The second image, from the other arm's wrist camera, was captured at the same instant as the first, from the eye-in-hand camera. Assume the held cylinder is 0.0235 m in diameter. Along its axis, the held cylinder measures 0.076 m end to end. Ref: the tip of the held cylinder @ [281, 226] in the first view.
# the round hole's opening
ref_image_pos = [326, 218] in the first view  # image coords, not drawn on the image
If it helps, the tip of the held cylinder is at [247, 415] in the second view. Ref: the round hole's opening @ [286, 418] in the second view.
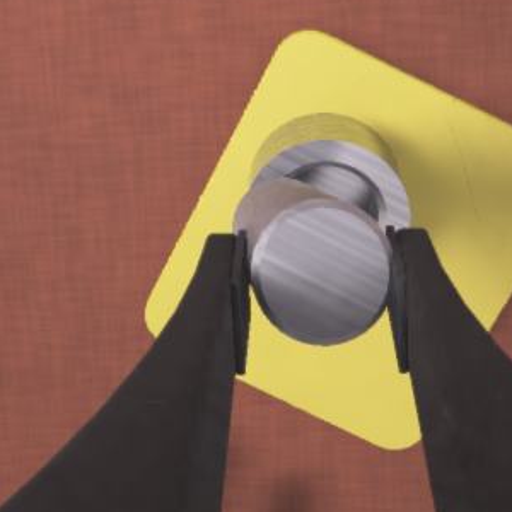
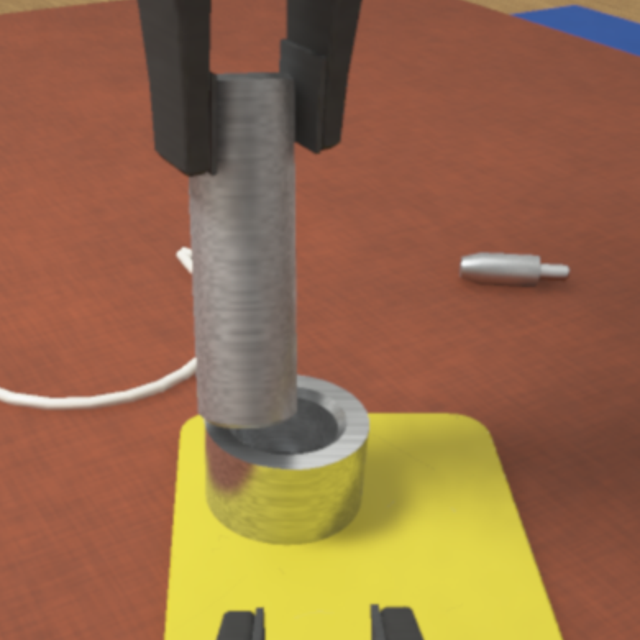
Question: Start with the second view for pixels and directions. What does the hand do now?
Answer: Swing the held cylinder's back end 2.8° right and 18.2° closer to the camera, pivoting on its tip. Move the held cylinder 9 mm right and 6 mm farther from the camera. Then guide it straight in.
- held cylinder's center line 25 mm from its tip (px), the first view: [291, 238]
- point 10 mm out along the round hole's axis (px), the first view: [327, 235]
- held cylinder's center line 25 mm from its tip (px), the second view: [245, 311]
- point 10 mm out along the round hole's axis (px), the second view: [288, 384]
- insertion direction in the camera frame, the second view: [0.00, 0.81, 0.58]
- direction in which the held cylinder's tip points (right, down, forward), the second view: [0.03, 0.95, 0.30]
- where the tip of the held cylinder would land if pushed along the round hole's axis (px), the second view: [247, 430]
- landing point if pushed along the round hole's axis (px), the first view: [281, 219]
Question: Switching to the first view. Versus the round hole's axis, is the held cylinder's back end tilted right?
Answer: yes
